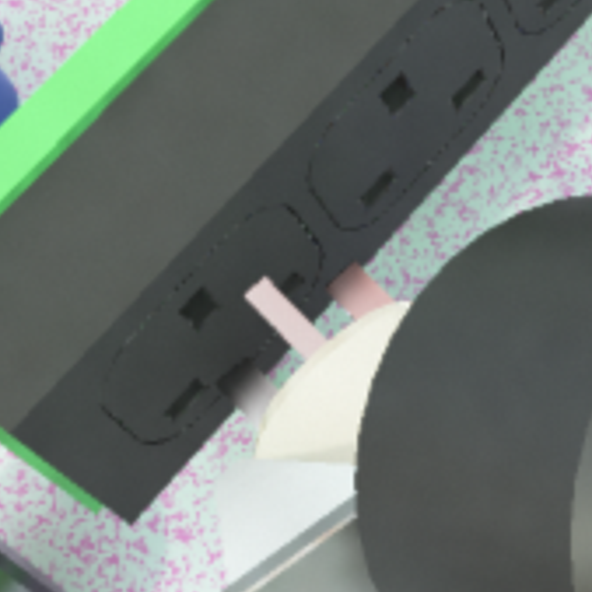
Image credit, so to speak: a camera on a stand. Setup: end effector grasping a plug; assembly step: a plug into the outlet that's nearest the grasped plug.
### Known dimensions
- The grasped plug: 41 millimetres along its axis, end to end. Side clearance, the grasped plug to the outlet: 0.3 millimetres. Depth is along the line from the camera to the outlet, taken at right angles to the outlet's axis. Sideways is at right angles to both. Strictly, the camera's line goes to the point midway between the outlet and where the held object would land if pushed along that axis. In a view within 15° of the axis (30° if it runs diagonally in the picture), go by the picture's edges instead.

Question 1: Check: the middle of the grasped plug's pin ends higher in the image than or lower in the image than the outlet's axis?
Higher

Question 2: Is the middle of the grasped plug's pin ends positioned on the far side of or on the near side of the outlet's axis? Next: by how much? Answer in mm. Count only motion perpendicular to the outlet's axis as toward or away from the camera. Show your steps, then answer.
Leading end at (272, 306), outlet at (216, 325)
Gap along the axis ≈ 4.9 mm
Pushed straight in, it lands at (249, 289)
Its miss has a component of 1.6 px to the far side
Scale that way ≈ 3.0 px/mm
Offset = 1.6 / 3.0 = 0.5 mm
Final answer: Far side, 0.5 mm

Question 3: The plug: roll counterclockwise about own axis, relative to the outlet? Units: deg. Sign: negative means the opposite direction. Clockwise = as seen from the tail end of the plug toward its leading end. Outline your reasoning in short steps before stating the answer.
Across its leading end, its midline runs from (199, 370) to (342, 244)
Matched to the outlet, that would run from (199, 369) to (342, 244)
So it's rolled about 1° counterclockwise
Final answer: 1

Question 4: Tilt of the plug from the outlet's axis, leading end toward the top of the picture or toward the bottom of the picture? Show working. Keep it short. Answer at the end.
Leading end at (272, 306)
20 mm back along its center line: (355, 392)
If it were straight, that would be at (365, 377)
The difference has a component of 18.4 px toward the bottom of the picture
At about 6.79 px/mm, that's 18.4 / 6.79 = 2.7 mm
Its tail end leans asin(2.7 / 20) = 8° that way, so its leading end points toward the top of the picture
Final answer: Up
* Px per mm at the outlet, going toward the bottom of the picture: 6.8
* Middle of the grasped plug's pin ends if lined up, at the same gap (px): (239, 342)
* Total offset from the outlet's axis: 7.2 mm
